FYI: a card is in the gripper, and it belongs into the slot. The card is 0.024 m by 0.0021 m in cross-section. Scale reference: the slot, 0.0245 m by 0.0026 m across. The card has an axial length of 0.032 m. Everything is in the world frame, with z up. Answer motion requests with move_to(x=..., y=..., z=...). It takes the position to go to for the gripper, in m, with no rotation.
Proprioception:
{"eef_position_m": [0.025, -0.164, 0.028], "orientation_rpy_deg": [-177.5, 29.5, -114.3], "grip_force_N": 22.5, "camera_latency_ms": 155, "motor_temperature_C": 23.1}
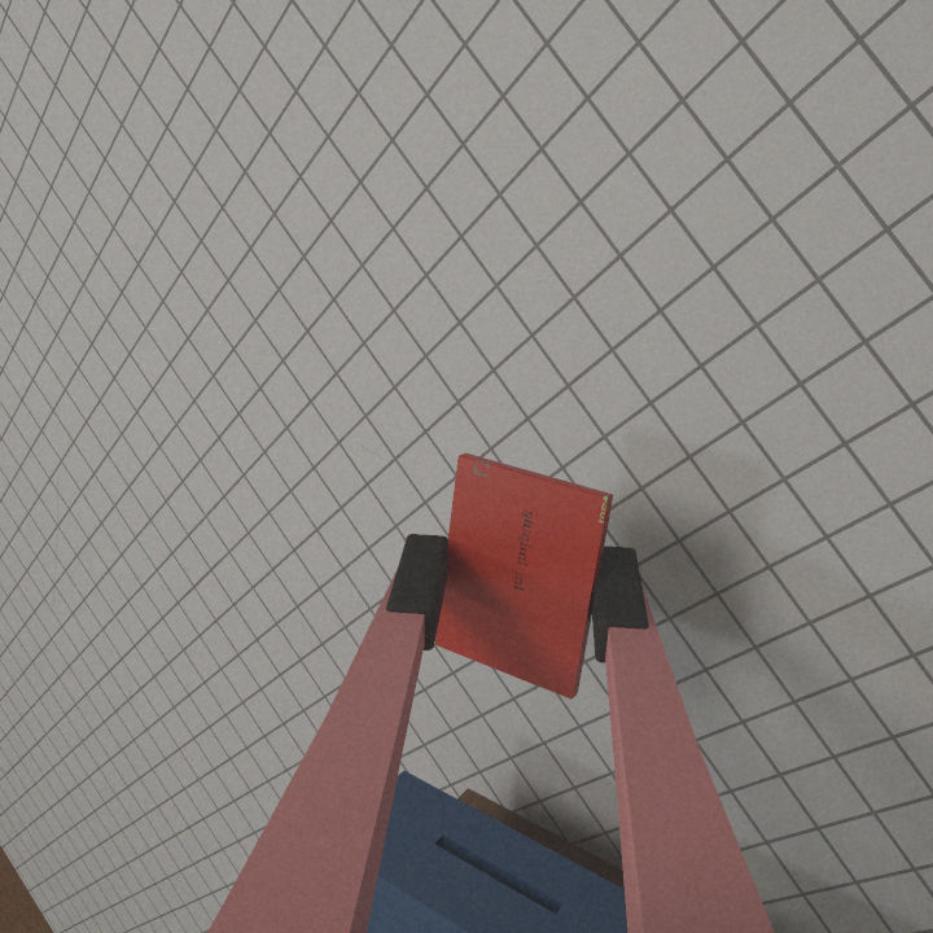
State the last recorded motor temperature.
23.1 C
